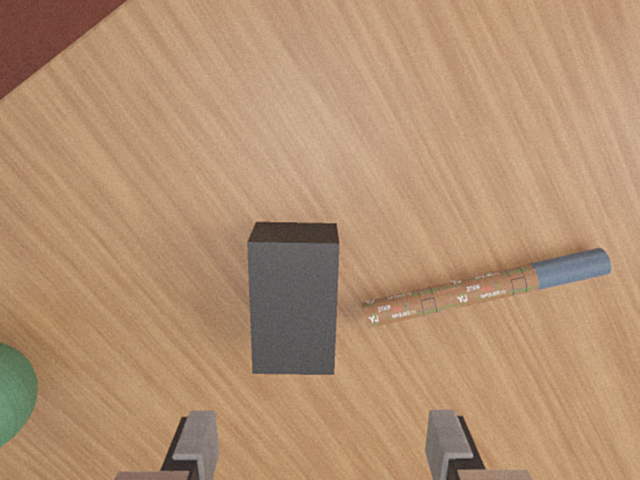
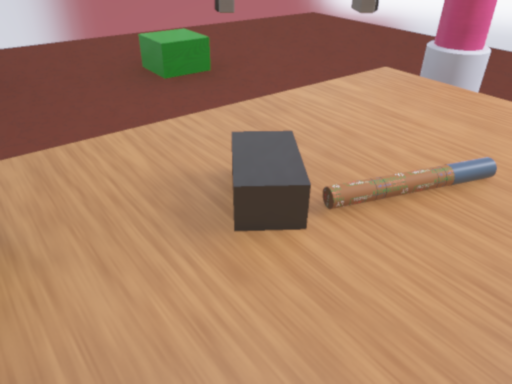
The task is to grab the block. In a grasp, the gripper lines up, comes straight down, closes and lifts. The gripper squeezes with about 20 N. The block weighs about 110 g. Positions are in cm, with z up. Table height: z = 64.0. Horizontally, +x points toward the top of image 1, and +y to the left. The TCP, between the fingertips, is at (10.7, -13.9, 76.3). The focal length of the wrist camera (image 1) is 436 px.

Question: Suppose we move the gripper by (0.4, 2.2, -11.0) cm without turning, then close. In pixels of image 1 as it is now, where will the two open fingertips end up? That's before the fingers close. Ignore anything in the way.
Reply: (219, 278) and (342, 278)

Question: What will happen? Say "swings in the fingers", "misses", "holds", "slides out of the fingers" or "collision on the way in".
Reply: holds

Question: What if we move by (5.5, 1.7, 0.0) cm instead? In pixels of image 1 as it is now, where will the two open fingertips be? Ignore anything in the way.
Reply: (145, 283) and (386, 282)

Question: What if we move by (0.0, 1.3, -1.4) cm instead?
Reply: (190, 403) and (381, 402)
